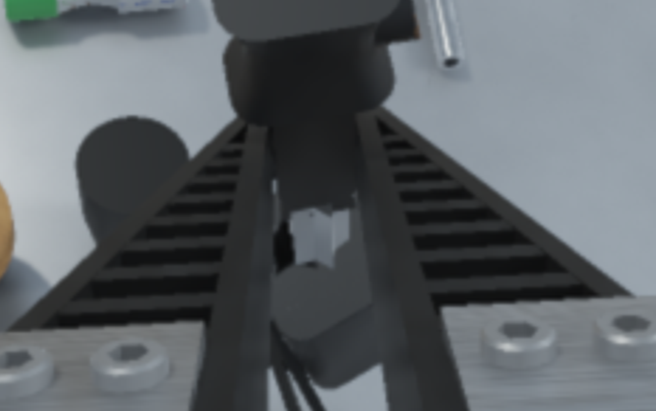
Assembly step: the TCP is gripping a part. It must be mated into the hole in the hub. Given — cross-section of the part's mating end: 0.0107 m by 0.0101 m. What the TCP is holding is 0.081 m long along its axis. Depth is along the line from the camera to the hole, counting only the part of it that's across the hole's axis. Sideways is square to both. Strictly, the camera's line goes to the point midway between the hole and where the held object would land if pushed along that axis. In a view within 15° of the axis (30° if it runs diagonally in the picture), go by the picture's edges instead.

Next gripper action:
Tilt the part's back end 7 degrees to the left and 2 degrees toward the viewer, pivoting on its tip. Twist it 19 degrees anticlockwise, as seen from its back end. Move the part 5.0 mm to the left and 11.3 mm away from the viewer. Then guide it straight in.
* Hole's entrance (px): (289, 244)
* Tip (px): (318, 244)
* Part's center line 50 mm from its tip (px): (310, 105)
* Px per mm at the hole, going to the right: 5.0
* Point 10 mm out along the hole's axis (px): (281, 228)
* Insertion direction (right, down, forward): [0.10, 0.36, 0.93]
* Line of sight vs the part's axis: 23 degrees
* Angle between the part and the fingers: 44 degrees
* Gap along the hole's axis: 24.5 mm
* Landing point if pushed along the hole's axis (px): (333, 282)
